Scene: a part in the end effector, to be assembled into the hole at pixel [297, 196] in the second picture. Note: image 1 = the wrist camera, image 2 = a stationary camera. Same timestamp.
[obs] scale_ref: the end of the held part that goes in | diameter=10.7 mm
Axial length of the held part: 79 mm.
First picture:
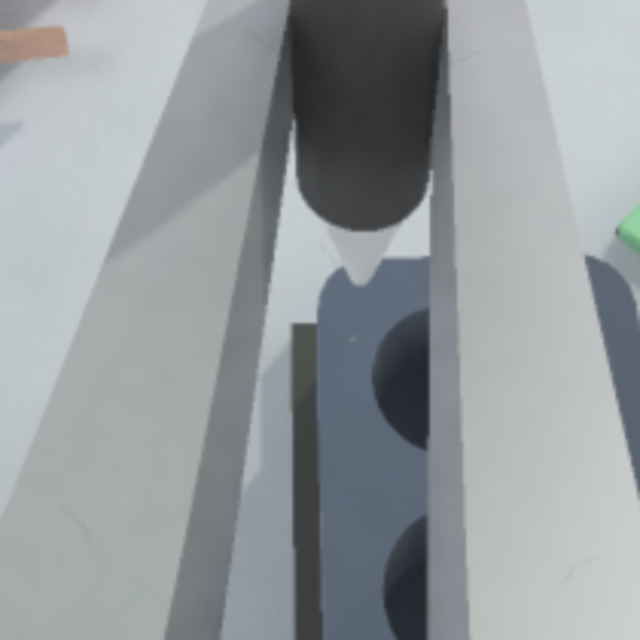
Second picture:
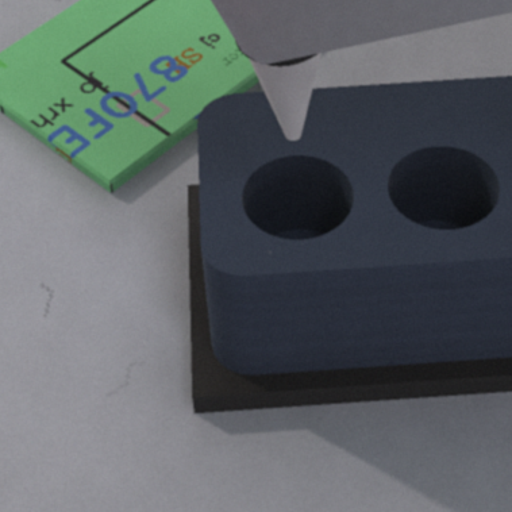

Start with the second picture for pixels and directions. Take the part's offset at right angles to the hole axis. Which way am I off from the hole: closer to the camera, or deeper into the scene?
Closer to the camera.

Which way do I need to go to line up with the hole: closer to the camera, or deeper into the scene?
Deeper into the scene.

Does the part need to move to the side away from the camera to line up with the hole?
Yes

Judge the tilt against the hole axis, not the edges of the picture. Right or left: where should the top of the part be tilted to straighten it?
right
